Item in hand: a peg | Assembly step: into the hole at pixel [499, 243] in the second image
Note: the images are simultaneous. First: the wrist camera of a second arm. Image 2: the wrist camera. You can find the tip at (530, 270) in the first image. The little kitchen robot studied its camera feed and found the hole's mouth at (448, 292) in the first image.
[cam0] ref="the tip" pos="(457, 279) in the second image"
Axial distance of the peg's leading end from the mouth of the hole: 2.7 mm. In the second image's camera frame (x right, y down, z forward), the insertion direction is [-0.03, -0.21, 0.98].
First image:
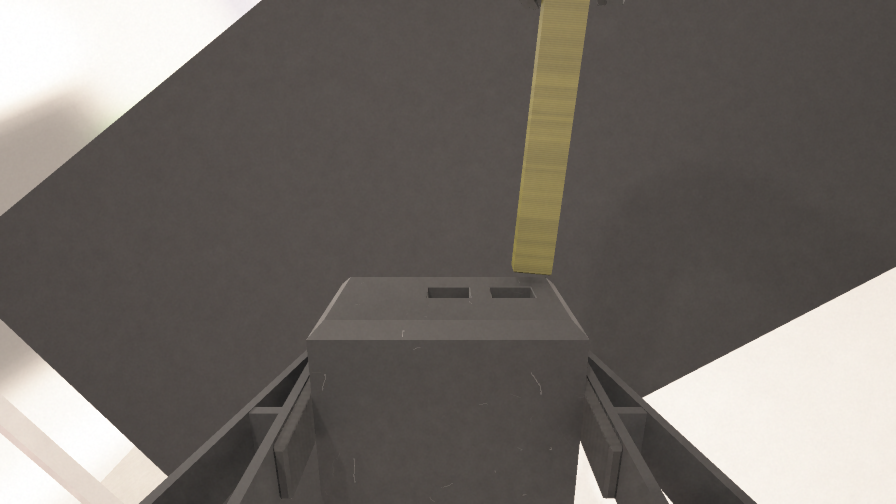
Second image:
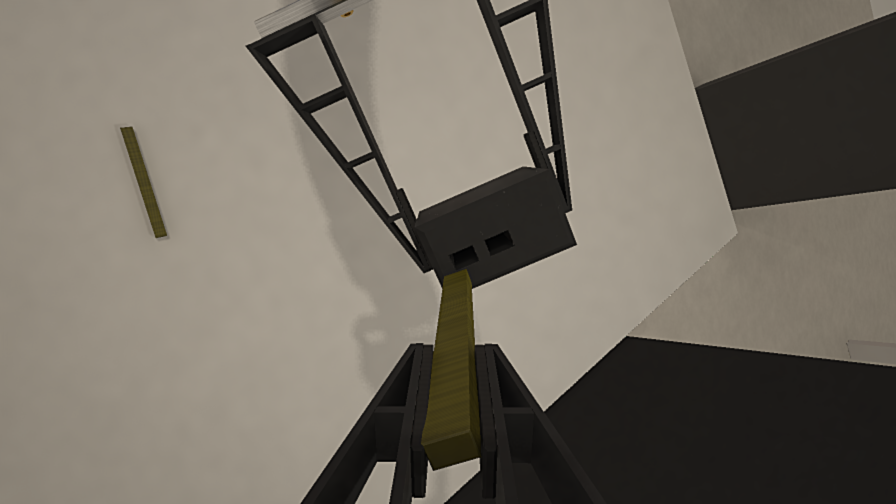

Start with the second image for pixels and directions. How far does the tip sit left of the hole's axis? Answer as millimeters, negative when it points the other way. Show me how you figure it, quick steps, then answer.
Tip at (457, 279), hole at (499, 243)
Gap along the axis ≈ 2.7 mm
Pushed straight in, it lands at (457, 277)
Its miss has a component of 41.5 px left
Scale that way ≈ 3.13 px/mm
Offset = 41.5 / 3.13 = 13.3 mm
So: 13.3

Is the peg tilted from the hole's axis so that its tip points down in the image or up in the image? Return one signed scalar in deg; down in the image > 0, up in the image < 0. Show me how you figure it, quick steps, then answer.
Tip at (457, 279)
50 mm back along its center line: (455, 353)
If it were straight, that would be at (469, 344)
The difference has a component of 9.6 px down in the image
At about 4.52 px/mm, that's 9.6 / 4.52 = 2.1 mm
Its rear end leans asin(2.1 / 50) = 2° that way, so its tip points up in the image
So: -2

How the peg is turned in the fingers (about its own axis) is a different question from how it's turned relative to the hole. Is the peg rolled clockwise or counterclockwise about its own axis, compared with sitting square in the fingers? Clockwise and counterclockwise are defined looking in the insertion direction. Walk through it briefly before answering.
Across its tip, its midline runs from (446, 283) to (469, 275)
Square in the fingers, that would run from (446, 279) to (469, 279)
So it's rolled about 20° counterclockwise
So: Counterclockwise

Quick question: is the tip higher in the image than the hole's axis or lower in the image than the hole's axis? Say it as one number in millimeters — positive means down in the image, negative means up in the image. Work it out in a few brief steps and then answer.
Tip at (457, 279), hole at (499, 243)
Gap along the axis ≈ 2.7 mm
Pushed straight in, it lands at (457, 277)
Its miss has a component of 33.7 px down in the image
Scale that way ≈ 3.06 px/mm
Offset = 33.7 / 3.06 = 11.0 mm
So: 11.0

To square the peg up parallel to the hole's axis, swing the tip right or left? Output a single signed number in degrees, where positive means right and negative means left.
-3

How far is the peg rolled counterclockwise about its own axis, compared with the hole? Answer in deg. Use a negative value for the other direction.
-3
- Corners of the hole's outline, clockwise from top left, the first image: (428, 286), (469, 286), (470, 297), (426, 297)
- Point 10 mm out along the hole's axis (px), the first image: (448, 241)
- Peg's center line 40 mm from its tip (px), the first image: (557, 56)
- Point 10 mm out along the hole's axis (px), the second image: (504, 249)
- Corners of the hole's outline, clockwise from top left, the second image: (484, 240), (508, 230), (514, 246), (490, 256)
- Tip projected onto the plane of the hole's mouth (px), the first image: (530, 283)

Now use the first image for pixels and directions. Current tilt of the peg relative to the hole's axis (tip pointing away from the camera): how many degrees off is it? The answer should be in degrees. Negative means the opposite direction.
-1

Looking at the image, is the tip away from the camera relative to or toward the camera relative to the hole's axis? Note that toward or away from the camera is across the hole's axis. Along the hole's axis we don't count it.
Away

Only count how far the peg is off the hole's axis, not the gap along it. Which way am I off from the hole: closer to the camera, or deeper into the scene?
Deeper into the scene.
